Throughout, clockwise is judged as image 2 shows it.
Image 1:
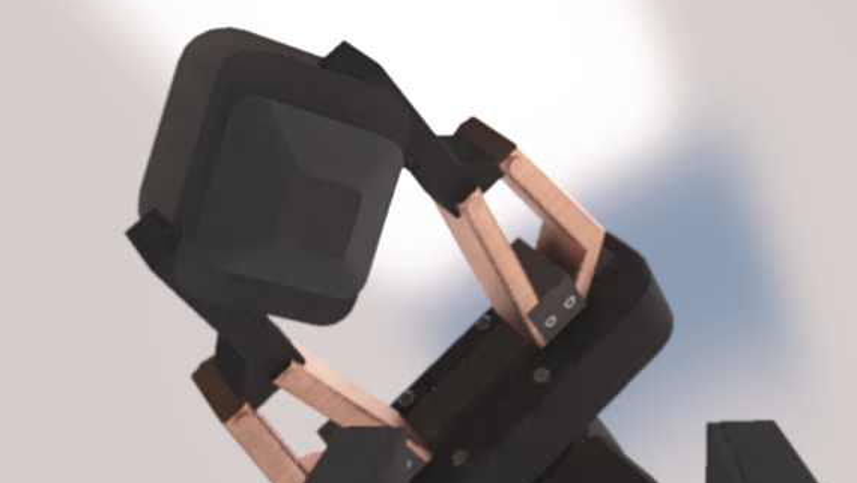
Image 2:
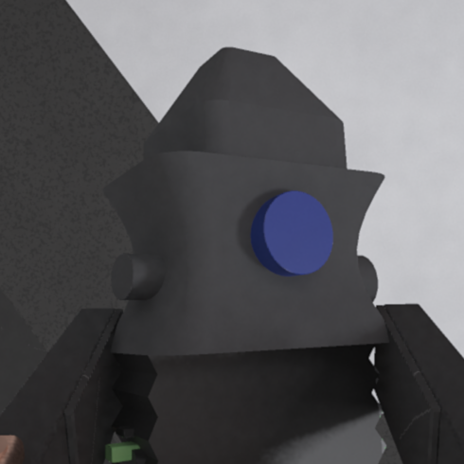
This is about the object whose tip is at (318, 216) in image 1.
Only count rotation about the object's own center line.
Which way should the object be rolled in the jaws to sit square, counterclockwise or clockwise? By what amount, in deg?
30.7° counterclockwise

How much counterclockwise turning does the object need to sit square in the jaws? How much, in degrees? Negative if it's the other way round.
30.7
